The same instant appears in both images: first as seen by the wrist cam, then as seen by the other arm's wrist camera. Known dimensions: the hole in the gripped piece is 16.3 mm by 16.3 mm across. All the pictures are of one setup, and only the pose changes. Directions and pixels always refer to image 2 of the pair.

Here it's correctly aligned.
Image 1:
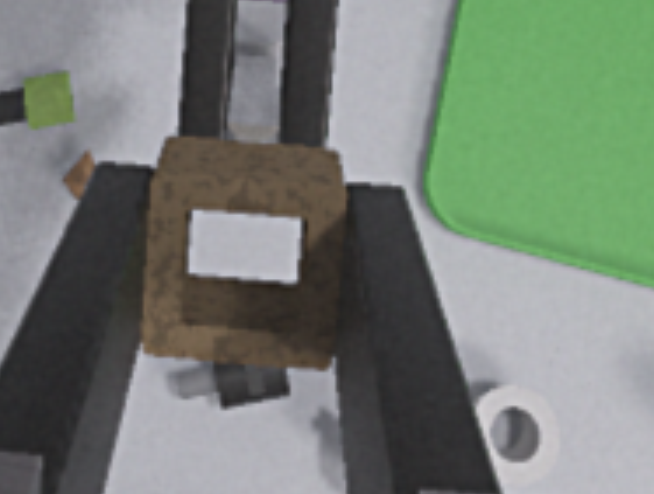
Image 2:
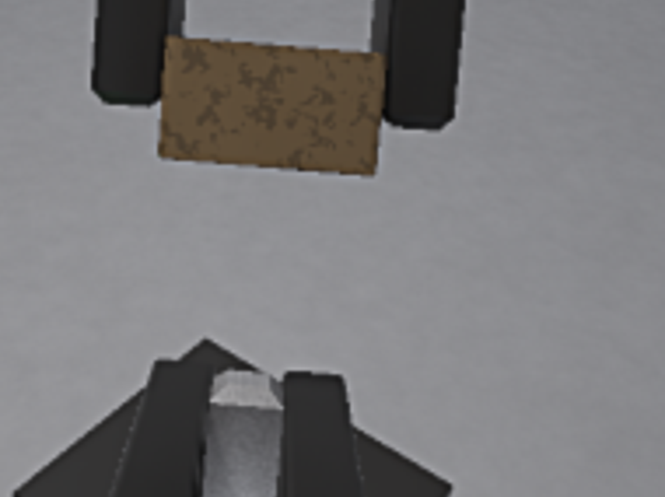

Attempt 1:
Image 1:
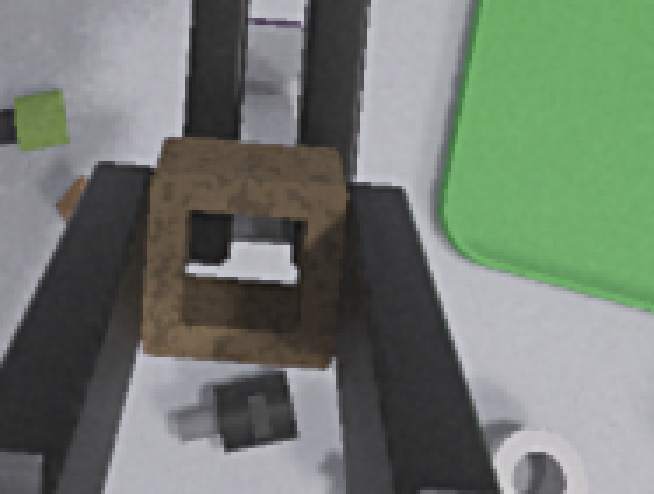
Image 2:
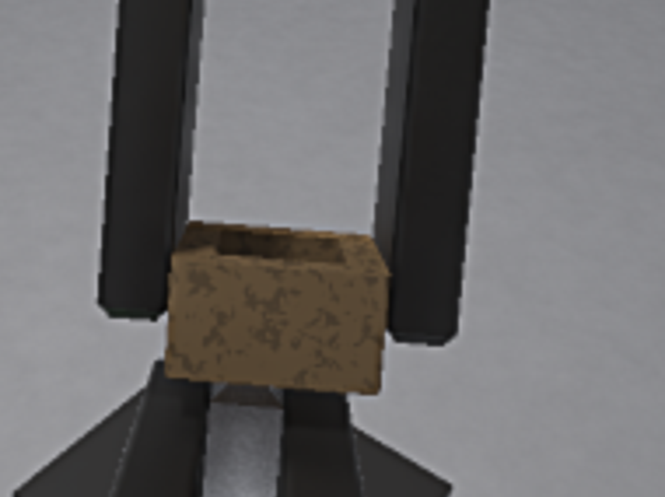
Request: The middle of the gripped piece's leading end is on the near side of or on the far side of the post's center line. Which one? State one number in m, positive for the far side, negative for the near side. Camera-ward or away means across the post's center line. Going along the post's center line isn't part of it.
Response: -0.0004
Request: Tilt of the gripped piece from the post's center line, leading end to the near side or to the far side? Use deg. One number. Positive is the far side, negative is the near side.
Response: 0
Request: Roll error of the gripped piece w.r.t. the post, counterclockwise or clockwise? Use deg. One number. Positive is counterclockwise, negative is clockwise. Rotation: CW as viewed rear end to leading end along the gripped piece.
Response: 0
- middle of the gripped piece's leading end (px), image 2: [271, 354]
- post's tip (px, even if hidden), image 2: [248, 378]
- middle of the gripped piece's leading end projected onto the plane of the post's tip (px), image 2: [269, 381]
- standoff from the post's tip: 0.0037 m

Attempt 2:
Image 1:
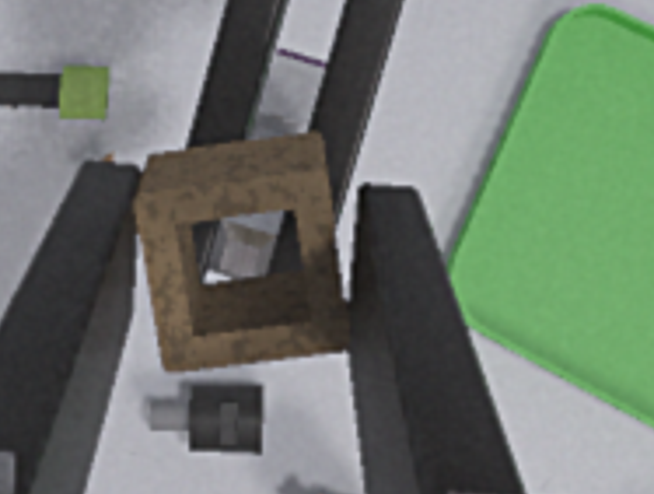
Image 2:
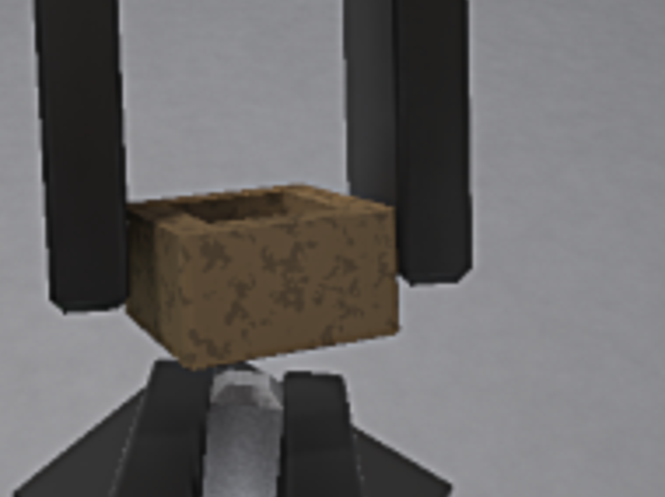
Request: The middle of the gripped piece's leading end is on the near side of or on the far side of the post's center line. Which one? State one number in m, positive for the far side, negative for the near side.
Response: -0.0105
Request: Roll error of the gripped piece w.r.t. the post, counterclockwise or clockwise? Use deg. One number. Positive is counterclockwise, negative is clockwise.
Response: +23
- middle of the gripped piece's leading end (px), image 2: [255, 323]
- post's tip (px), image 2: [248, 378]
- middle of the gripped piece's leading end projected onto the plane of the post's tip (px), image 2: [248, 407]
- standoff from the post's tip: 0.0104 m
